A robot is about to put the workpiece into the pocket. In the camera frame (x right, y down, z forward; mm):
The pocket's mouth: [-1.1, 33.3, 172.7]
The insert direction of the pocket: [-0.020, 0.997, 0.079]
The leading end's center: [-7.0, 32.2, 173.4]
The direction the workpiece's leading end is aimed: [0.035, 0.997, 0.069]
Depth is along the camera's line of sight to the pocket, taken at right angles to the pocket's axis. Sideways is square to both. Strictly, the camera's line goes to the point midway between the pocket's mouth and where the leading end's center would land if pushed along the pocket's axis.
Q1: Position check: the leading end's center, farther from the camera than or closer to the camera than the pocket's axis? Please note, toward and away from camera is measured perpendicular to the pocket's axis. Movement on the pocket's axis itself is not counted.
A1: Farther

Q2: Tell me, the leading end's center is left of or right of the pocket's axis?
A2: Left

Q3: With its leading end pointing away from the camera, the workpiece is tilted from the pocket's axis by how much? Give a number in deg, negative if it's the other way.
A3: -1

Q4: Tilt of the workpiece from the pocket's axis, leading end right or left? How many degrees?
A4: Right, 3°
